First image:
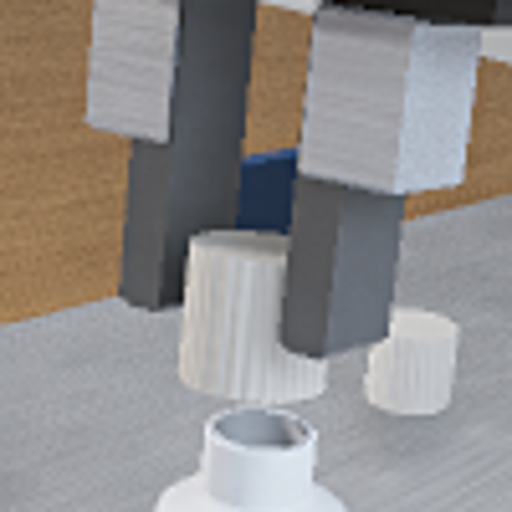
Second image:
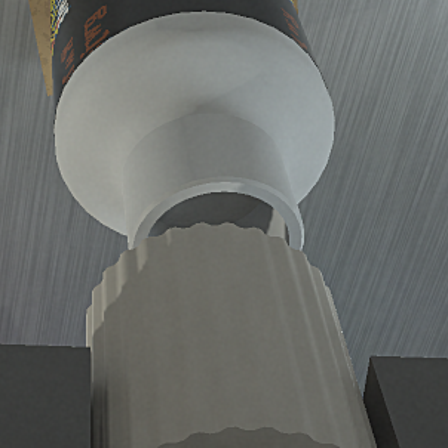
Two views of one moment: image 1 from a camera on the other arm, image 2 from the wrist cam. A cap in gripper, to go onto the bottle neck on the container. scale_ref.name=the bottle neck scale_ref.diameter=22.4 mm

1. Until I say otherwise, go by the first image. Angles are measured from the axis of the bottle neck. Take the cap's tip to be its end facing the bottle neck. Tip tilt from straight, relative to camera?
6° toward the camera.
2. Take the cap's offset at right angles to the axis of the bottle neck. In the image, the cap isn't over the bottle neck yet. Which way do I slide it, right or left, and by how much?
Right, 2.8 mm
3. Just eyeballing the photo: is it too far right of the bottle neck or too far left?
It's too far left.
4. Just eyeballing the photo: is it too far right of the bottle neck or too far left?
It's too far left.
